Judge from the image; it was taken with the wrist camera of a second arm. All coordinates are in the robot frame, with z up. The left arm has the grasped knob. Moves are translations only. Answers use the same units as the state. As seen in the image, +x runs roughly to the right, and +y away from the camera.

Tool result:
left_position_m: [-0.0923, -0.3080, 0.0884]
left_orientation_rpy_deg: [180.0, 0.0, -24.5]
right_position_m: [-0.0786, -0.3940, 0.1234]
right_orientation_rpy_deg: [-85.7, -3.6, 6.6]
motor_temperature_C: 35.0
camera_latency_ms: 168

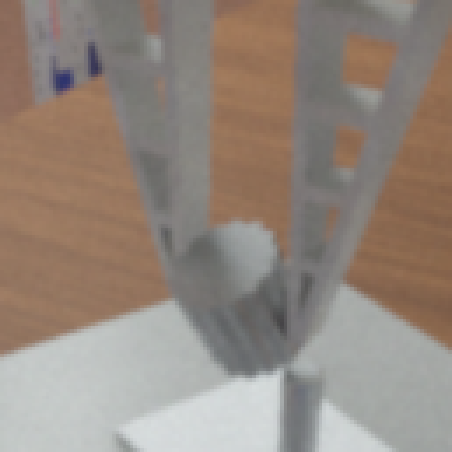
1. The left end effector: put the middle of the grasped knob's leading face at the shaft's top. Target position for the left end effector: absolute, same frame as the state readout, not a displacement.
[-0.0848, -0.3096, 0.0839]

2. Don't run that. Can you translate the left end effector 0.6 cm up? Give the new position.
[-0.0923, -0.3080, 0.0944]
